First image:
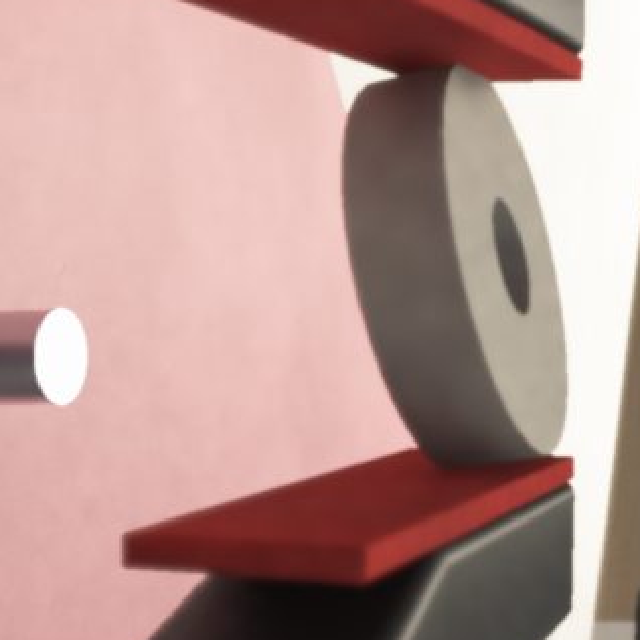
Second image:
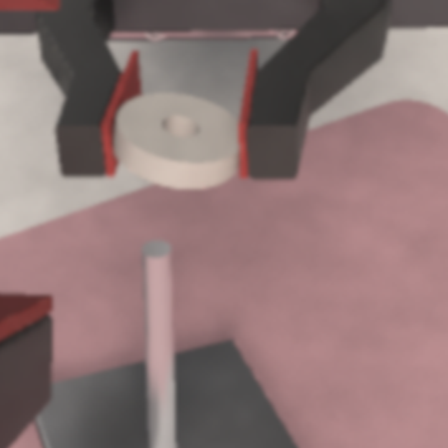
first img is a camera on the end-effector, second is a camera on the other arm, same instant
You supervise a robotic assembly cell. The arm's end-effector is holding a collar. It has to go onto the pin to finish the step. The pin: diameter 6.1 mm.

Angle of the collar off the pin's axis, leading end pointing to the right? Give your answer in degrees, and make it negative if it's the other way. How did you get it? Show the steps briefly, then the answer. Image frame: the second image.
Leading end at (175, 152)
10 mm back along its center line: (184, 109)
If it were straight, that would be at (174, 108)
The difference has a component of 9.1 px to the right
At about 5.28 px/mm, that's 9.1 / 5.28 = 1.7 mm
Its back end leans asin(1.7 / 10) = 10° that way, so its leading end points to the left
Answer: -10

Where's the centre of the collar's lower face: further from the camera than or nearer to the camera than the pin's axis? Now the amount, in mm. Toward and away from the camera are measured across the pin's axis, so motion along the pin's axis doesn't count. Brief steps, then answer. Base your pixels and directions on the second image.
The second image: leading end at (175, 152), pin at (156, 248)
The first image: leading end at (417, 276), pin at (61, 356)
Let g be the gap along the axis, d the offset away from the second image's camera, and s the offset to the right in the second image
s ≈ 4.3 mm
In the second image it looks 18.7 mm out along the axis: 0.8 g + 0.6 d - 0.01 s = 18.7
In the first image it looks 20.8 mm out along the axis: 0.87 g - 0.48 d - 0.09 s = 20.8
Solving: g = 24.0 mm, d = -0.7 mm
Answer: nearer, 0.7 mm

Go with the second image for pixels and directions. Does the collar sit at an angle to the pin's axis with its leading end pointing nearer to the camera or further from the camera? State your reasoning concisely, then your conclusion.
If it were straight, the collar would be seen about 58° from end-on
It's seen about 57° from end-on
Its back end leans 58 - 57 = 1° nearer to the camera, so its leading end points further from the camera
Answer: further

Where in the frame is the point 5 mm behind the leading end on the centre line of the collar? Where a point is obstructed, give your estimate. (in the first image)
(494, 260)

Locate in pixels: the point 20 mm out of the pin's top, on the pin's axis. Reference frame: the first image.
(358, 348)

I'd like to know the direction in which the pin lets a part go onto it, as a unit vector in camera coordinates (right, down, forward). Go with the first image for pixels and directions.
[-0.99, 0.03, 0.15]

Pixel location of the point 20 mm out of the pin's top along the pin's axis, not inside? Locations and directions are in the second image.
(154, 168)

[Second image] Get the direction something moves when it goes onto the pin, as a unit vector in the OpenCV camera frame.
[0.05, 0.85, 0.52]

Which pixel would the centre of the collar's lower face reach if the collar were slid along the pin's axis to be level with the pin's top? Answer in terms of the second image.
(177, 250)

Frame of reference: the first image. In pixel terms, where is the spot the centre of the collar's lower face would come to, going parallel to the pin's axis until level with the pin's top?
(60, 288)

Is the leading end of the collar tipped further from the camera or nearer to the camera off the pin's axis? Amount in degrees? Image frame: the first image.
0°
